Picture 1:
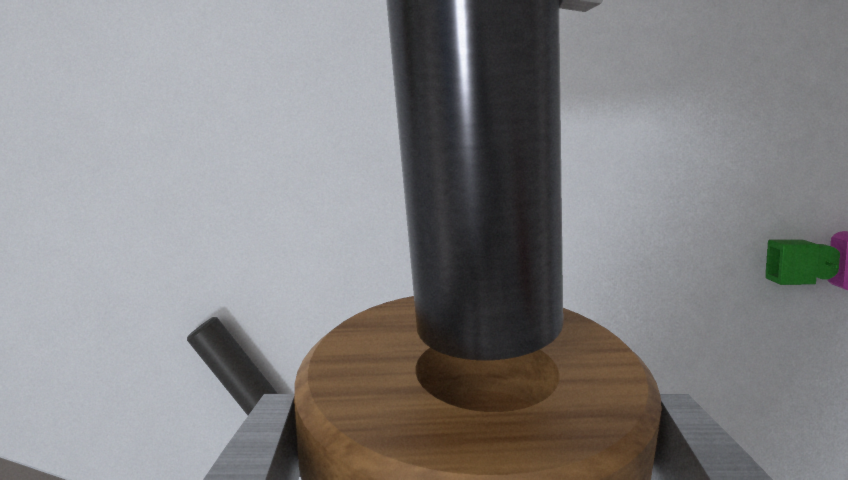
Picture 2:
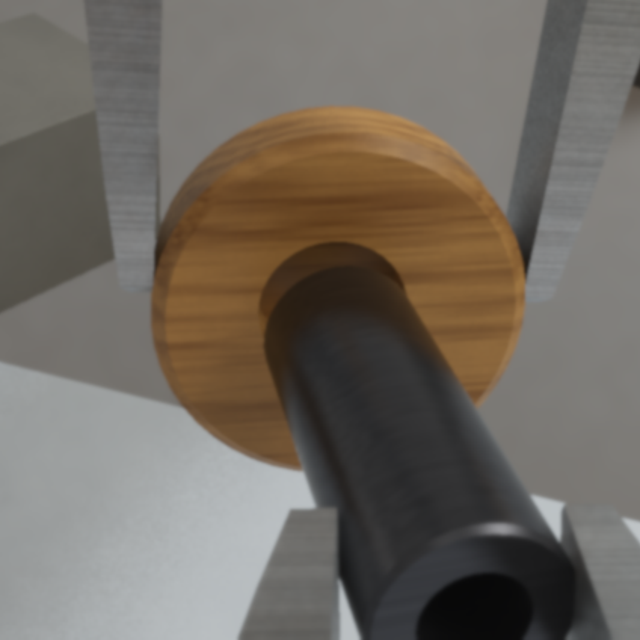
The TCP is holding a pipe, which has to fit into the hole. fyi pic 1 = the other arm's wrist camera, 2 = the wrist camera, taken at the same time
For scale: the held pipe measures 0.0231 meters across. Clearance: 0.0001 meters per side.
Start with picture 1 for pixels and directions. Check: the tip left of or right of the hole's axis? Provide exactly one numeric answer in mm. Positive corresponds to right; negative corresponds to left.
0
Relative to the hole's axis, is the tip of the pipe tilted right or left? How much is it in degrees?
5.1° right
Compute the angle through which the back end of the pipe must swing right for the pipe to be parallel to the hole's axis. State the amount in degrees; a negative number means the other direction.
5.1
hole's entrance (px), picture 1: (487, 370)
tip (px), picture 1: (489, 322)
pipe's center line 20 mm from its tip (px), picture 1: (482, 203)
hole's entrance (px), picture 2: (333, 311)
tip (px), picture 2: (340, 337)
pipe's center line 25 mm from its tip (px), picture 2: (382, 425)
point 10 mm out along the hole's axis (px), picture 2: (341, 340)
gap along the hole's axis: 9 mm
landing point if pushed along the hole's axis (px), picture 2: (333, 311)
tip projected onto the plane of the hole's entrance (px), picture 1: (487, 370)
